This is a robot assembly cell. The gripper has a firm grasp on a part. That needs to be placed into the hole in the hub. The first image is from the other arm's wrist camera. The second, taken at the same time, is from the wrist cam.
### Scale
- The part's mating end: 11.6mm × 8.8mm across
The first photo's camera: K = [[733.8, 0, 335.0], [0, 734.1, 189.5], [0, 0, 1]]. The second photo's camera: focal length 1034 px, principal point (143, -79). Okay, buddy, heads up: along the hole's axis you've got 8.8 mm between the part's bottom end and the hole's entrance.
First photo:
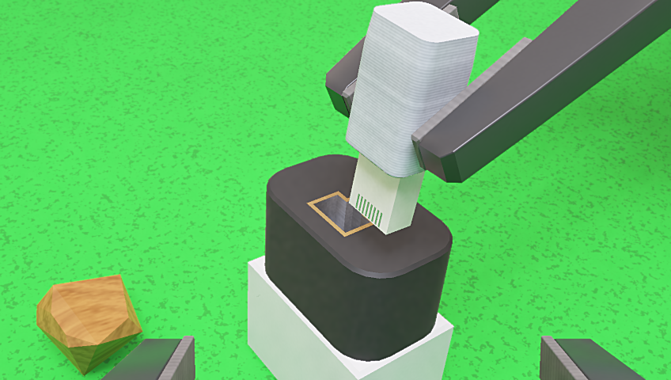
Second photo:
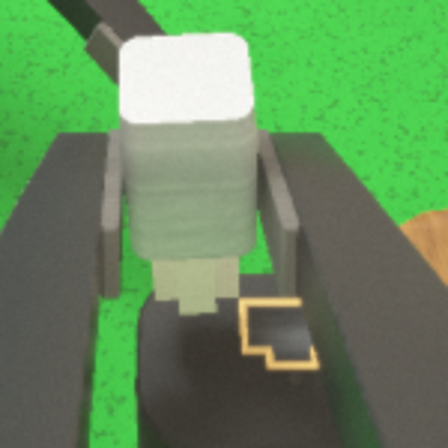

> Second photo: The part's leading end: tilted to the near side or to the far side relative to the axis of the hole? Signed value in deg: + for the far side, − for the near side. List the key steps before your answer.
If it were straight, the part would be seen about 37° from end-on
It's seen about 32° from end-on
Its upper end leans 37 - 32 = 5° to the near side, so its leading end points to the far side
=> 5

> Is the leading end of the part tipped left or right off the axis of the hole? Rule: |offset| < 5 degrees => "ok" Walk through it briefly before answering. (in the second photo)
Leading end at (196, 278)
30 mm back along its center line: (188, 140)
If it were straight, that would be at (196, 124)
The difference has a component of 6.9 px left
At about 8.03 px/mm, that's 6.9 / 8.03 = 0.9 mm
Its upper end leans asin(0.9 / 30) = 2° that way, so its leading end points right
=> ok

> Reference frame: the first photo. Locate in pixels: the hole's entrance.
(341, 213)

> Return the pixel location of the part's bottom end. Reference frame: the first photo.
(379, 215)

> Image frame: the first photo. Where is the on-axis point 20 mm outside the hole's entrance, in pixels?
(348, 135)

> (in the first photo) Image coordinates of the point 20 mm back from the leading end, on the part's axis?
(399, 129)

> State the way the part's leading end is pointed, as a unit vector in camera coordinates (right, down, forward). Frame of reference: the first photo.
[-0.16, 0.82, 0.55]

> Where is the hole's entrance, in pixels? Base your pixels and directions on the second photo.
(288, 326)

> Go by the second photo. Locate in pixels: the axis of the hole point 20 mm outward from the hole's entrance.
(296, 234)

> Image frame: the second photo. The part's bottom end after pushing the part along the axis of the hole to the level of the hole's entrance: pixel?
(196, 317)

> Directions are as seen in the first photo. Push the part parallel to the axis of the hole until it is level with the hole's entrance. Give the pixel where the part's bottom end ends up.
(374, 248)

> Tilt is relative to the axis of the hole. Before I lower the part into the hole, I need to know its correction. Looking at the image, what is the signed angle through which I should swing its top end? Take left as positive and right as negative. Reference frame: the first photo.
5°

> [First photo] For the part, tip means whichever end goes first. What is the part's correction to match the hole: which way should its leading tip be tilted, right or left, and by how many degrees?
Right, 5 degrees

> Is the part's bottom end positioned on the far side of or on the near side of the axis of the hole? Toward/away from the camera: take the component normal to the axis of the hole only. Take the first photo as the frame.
near side
